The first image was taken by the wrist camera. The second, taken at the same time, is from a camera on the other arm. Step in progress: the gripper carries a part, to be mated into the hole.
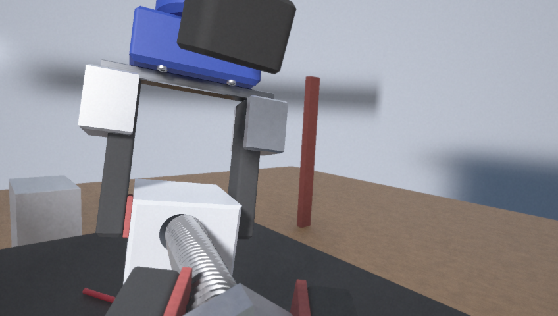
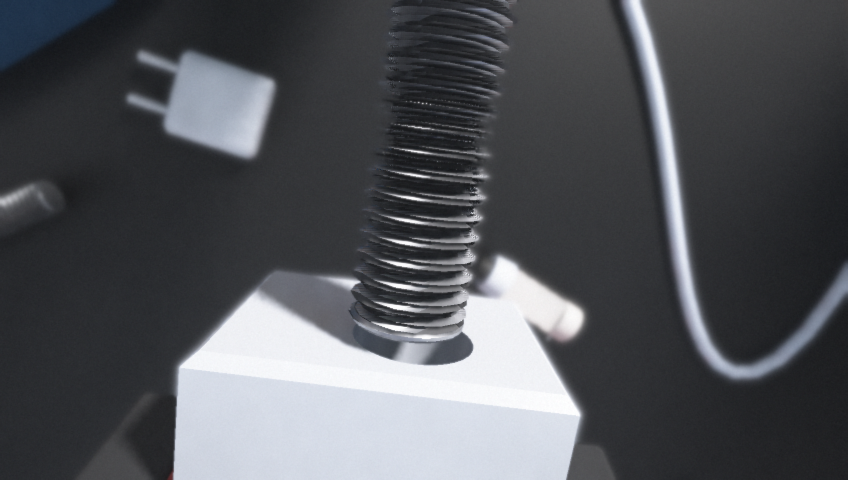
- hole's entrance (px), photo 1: (179, 233)
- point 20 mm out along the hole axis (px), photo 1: (185, 249)
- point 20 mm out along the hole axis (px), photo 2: (434, 194)

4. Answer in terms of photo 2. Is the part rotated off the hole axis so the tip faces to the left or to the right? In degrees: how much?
0°
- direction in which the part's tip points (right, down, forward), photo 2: [-0.15, 0.97, 0.21]

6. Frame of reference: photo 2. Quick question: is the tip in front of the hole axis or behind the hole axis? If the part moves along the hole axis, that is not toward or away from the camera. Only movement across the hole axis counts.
in front
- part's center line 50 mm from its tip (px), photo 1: (204, 285)
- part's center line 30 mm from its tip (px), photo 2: (440, 92)
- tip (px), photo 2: (406, 320)
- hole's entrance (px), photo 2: (413, 336)
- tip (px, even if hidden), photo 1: (184, 232)
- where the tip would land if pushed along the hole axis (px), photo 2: (403, 339)
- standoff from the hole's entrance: 2.8 mm
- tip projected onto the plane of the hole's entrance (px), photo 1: (183, 230)
